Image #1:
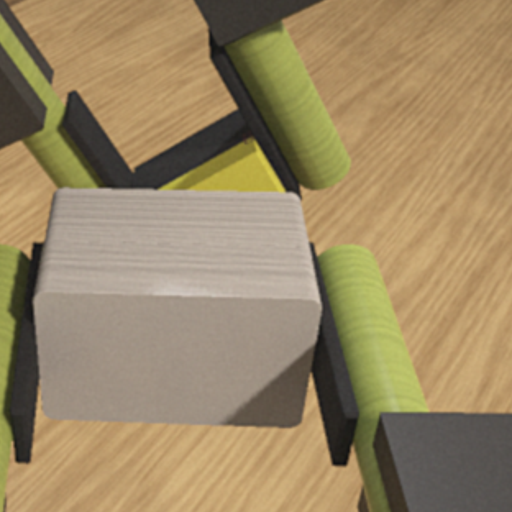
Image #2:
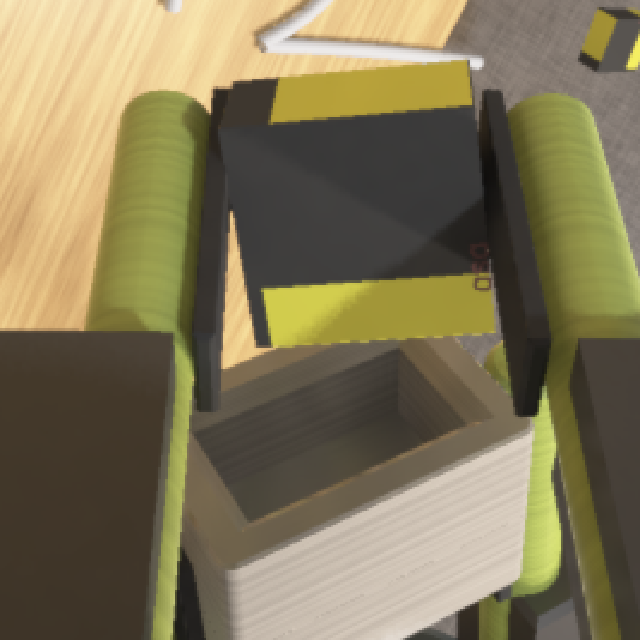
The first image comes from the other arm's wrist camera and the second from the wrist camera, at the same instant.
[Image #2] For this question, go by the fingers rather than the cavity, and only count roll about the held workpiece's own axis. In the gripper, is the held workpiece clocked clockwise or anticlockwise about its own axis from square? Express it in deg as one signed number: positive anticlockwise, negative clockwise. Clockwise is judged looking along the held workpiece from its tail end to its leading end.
-4
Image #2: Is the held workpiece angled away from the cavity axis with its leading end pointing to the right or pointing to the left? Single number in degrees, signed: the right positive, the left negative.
6
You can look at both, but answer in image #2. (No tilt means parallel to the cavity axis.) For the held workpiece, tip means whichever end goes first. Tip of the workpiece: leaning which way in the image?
Right
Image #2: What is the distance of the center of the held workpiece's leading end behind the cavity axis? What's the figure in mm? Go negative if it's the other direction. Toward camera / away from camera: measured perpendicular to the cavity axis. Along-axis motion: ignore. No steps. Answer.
3
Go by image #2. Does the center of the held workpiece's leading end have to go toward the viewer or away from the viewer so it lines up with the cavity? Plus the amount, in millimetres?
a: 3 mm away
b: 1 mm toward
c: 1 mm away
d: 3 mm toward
d
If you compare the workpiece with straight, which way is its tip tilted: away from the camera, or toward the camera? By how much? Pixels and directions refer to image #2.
Toward the camera, 9 degrees
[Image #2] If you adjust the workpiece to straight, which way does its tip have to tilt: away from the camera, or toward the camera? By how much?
Away from the camera, 9 degrees
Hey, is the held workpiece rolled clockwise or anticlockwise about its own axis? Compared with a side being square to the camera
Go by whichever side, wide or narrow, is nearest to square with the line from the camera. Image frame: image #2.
clockwise
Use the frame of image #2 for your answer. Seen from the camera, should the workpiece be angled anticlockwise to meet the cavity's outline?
Yes
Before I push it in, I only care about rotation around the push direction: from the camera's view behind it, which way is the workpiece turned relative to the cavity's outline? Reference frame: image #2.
Clockwise
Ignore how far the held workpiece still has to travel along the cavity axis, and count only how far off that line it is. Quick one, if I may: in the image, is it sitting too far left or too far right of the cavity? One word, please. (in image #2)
right
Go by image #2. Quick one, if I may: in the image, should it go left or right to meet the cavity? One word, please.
left
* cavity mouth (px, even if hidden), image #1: (173, 253)
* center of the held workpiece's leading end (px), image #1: (209, 213)
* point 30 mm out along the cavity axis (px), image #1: (172, 151)
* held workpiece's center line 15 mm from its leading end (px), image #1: (204, 179)
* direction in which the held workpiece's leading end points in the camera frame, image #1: [-0.06, 0.44, -0.90]
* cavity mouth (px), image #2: (328, 415)
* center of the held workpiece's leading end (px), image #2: (375, 310)
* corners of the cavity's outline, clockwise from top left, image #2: (190, 420), (398, 334), (467, 411), (248, 509)
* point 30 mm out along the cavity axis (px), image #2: (322, 187)
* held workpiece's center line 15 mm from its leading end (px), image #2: (358, 180)
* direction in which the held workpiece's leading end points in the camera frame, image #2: [0.15, 0.91, 0.39]
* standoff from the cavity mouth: 12 mm
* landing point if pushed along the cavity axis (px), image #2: (375, 391)
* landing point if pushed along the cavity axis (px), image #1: (212, 257)
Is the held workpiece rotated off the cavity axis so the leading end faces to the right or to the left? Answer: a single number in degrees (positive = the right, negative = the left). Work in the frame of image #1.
1
